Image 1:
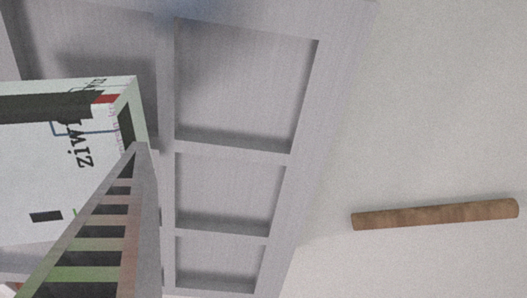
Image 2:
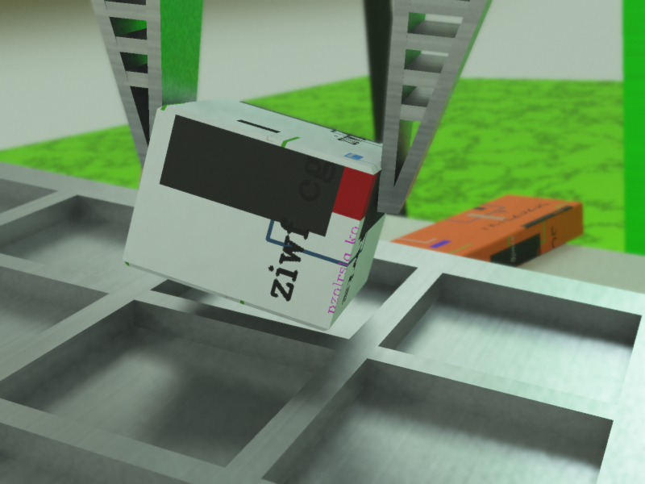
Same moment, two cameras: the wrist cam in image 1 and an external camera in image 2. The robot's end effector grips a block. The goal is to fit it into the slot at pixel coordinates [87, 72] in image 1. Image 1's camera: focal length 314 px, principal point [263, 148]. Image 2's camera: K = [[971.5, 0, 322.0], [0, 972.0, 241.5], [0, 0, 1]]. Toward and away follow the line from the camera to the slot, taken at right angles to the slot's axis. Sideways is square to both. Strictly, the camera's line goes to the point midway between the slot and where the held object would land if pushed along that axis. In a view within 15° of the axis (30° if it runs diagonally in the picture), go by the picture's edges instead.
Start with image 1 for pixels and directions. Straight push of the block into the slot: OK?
Not yet. Tilt the block's rear end 13° away from the camera, pivoting on its leading end. Turn it 9° clockwise, as seen from its rear end. Move the block 1.29 cm left and 1.43 cm toward the camera. Then guide it straight in.
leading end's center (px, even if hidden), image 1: [87, 135]
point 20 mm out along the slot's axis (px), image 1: [53, 101]
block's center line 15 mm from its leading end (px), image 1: [70, 155]
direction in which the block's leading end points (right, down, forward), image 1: [-0.16, -0.44, 0.88]
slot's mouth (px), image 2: [291, 278]
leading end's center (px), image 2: [253, 275]
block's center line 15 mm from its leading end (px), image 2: [273, 201]
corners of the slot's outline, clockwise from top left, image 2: [149, 290], [246, 230], [418, 267], [349, 339]
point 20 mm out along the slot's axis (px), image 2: [297, 187]
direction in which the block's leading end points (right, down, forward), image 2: [-0.26, 0.94, 0.23]
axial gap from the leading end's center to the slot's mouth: 0.71 cm
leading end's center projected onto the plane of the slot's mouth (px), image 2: [251, 309]
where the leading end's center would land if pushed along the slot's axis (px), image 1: [97, 124]
